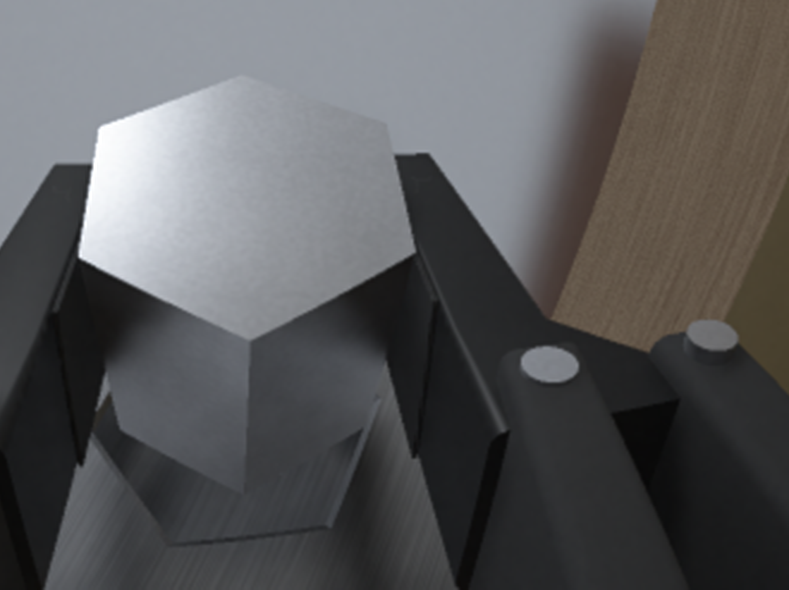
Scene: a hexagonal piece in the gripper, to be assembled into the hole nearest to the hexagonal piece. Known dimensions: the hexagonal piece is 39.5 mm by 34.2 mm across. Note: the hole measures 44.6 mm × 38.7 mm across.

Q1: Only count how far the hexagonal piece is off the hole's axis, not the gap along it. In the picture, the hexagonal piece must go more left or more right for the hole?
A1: More left
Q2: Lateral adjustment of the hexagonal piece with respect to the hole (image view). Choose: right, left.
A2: Left
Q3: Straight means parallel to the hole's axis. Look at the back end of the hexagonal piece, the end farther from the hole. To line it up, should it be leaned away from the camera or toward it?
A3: Toward it
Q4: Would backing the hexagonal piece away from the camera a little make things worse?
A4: Yes
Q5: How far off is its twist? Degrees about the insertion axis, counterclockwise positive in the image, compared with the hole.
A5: +24
